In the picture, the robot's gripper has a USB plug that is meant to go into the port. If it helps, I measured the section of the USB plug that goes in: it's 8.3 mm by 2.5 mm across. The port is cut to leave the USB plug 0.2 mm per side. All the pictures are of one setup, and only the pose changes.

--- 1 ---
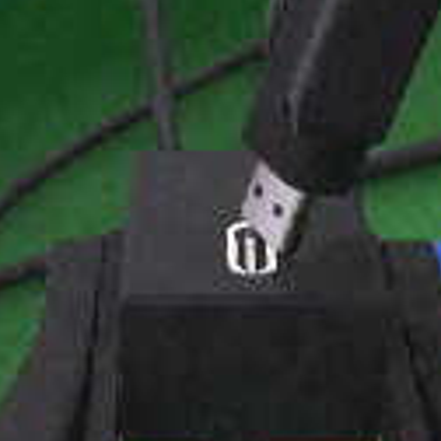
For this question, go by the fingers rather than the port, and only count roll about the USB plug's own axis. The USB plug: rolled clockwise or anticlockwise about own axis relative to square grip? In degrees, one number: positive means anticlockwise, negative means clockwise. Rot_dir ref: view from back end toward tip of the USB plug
25

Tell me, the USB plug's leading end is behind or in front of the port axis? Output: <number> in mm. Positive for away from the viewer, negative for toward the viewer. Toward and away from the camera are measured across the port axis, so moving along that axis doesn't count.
-1.7

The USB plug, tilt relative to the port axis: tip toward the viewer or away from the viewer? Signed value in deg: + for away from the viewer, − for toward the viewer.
-4

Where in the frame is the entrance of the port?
(250,248)

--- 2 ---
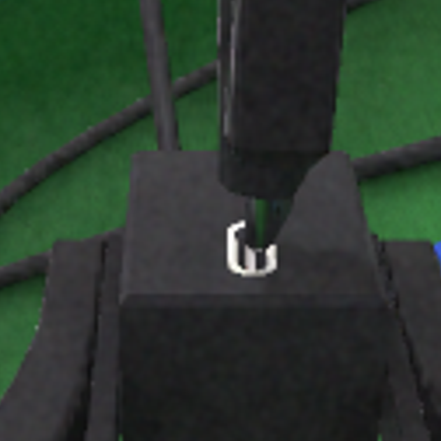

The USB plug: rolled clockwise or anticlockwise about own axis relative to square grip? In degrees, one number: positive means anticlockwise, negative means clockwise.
-23

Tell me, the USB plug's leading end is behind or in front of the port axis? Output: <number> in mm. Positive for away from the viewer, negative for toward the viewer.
-0.3

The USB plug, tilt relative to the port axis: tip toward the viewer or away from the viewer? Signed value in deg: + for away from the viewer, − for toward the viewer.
10

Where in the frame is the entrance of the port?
(250,248)

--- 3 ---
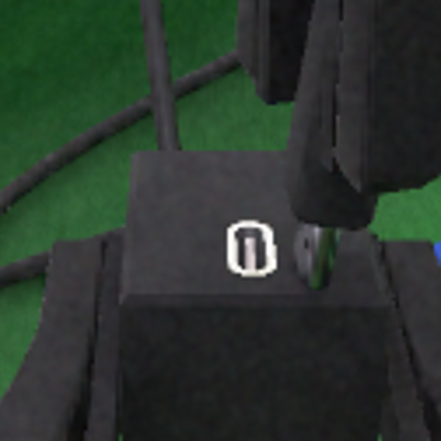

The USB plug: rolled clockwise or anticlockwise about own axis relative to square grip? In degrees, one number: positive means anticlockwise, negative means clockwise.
-15

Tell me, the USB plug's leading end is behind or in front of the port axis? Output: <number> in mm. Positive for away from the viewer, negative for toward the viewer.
-3.7

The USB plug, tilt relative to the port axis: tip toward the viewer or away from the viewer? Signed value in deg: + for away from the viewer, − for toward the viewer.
-1

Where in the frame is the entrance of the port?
(250,248)

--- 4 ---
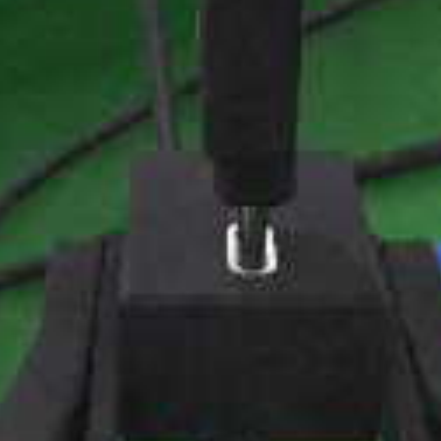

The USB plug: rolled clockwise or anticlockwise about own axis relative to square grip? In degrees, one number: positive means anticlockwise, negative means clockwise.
0

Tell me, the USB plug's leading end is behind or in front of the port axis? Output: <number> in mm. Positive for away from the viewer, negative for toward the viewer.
0.0

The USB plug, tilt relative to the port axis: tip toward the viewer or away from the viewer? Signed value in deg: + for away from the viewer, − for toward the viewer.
0

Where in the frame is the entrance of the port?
(250,248)

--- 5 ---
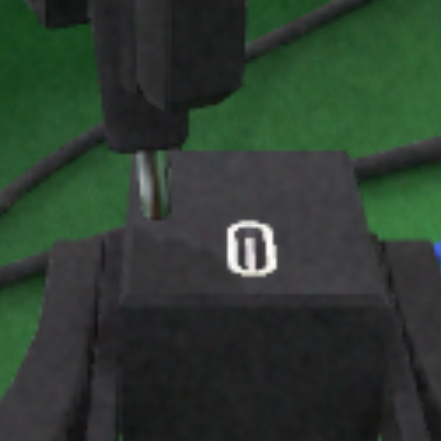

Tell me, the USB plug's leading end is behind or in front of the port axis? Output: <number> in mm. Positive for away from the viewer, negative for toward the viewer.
0.6

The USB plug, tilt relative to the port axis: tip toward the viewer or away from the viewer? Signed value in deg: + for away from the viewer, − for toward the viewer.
-6

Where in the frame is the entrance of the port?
(250,248)

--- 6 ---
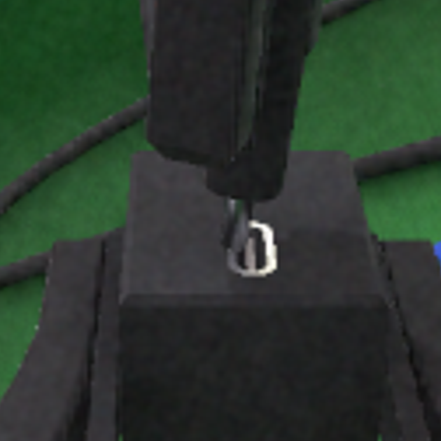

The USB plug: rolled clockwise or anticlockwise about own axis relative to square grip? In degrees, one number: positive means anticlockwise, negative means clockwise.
13

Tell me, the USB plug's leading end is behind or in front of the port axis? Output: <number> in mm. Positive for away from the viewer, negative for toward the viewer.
2.7

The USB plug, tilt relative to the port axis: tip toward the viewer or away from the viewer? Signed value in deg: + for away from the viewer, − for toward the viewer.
8

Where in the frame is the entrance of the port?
(250,248)
